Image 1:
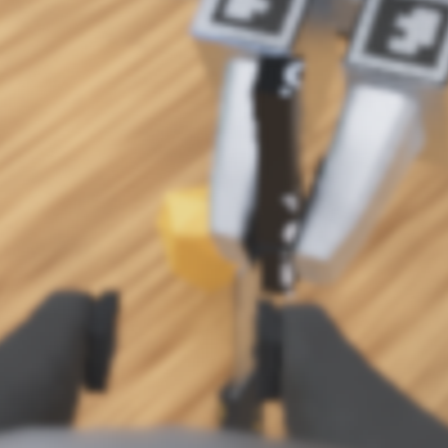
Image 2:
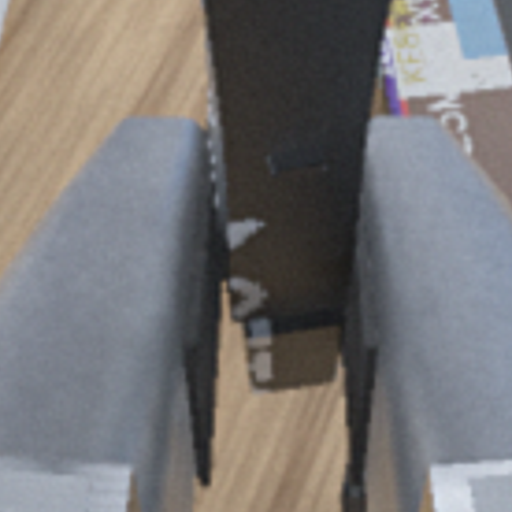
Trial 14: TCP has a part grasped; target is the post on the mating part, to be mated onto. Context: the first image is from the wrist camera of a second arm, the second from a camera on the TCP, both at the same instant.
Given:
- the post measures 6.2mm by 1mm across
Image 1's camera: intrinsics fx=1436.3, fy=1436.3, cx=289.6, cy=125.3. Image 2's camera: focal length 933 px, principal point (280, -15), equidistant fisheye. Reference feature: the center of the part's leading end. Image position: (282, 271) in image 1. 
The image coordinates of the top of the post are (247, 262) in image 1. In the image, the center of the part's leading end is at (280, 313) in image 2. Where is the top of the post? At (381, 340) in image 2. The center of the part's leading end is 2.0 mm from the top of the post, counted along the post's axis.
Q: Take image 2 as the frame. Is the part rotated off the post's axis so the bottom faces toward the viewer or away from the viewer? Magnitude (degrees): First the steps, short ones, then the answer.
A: If it were straight, the part would be seen about 22° from end-on
It's seen about 22° from end-on
Its tail end leans 22 - 22 = 0°
So: 0 degrees
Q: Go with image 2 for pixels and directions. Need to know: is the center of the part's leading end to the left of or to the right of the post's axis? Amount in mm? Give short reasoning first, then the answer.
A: Bottom at (280, 313), post at (381, 340)
Gap along the axis ≈ 2.0 mm
Pushed straight on, it lands at (282, 324)
Its miss has a component of 98.9 px to the left
Scale that way ≈ 15.58 px/mm
Offset = 98.9 / 15.58 = 6.3 mm
So: left, 6.3 mm
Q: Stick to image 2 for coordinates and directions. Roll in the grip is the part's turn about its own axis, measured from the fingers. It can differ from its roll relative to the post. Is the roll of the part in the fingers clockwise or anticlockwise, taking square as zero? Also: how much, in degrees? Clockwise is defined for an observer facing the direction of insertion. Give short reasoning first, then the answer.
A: Across its bottom, its midline runs from (238, 319) to (321, 307)
Square in the fingers, that would run from (238, 313) to (322, 313)
So it's rolled about 9° anticlockwise
So: anticlockwise, 9 degrees
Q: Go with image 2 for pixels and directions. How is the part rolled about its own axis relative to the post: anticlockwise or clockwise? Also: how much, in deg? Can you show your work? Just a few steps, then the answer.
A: Across its bottom, its midline runs from (238, 319) to (321, 307)
Matched to the post, that would run from (239, 305) to (321, 321)
So it's rolled about 21° anticlockwise
So: anticlockwise, 21 degrees
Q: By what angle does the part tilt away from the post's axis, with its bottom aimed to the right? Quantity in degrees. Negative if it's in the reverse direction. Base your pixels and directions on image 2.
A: -4
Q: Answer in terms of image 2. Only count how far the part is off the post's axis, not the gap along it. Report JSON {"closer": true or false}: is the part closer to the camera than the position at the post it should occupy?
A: {"closer": false}
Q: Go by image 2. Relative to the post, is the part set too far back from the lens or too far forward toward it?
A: Too far back from the lens, 1.5 mm.
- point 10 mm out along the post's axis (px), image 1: (249, 220)
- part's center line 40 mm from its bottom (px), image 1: (277, 78)
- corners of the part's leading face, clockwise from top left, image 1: (272, 245), (304, 249), (292, 298), (259, 294)
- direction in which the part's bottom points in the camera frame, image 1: [0.01, 0.74, 0.67]
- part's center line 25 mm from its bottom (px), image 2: (280, 80)
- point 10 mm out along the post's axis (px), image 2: (387, 278)
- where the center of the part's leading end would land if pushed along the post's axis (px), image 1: (281, 279)
